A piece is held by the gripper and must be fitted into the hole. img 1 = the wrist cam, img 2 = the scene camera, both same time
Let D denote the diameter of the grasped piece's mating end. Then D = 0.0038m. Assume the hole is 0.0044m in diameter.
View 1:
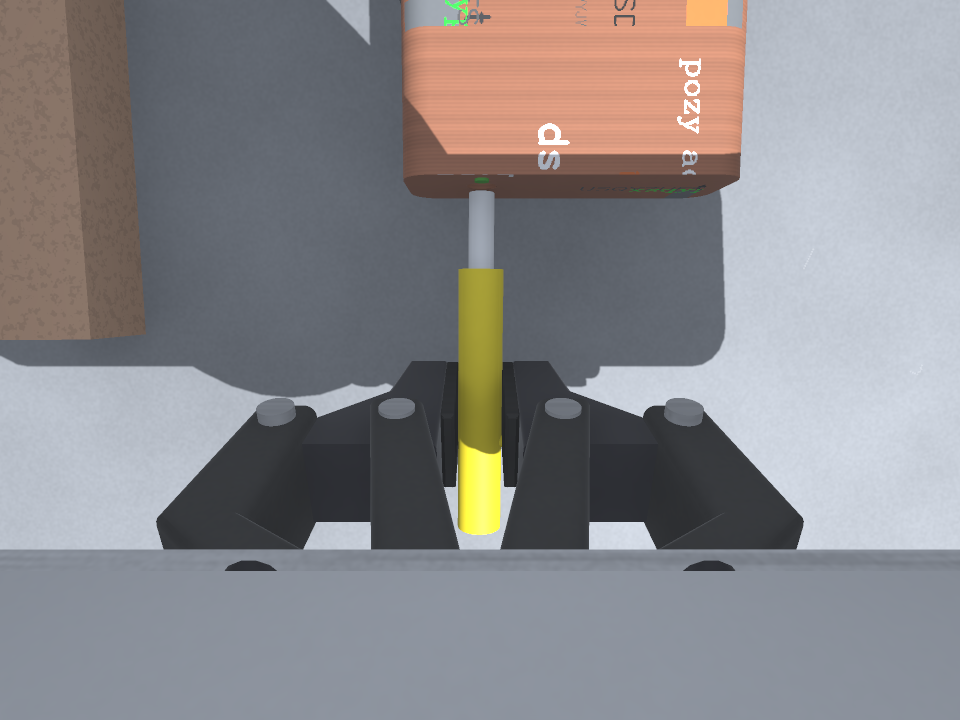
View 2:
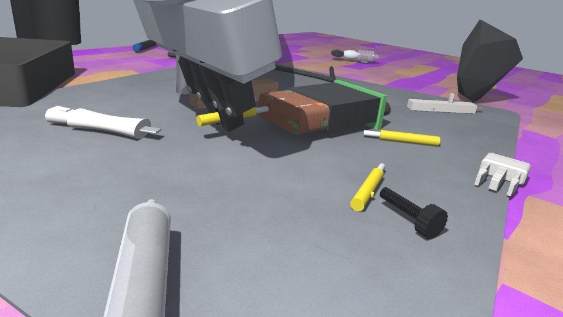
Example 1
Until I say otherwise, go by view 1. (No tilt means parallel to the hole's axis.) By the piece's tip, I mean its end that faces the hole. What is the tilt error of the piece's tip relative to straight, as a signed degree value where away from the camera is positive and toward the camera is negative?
-2°

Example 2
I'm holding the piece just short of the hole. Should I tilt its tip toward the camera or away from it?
Away from the camera.

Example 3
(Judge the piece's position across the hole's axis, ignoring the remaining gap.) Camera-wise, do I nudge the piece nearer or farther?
nearer

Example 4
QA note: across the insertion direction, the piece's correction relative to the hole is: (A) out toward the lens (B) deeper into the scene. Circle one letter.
A

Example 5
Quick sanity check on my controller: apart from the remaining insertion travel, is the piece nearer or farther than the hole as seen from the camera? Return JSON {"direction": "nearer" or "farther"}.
{"direction": "farther"}
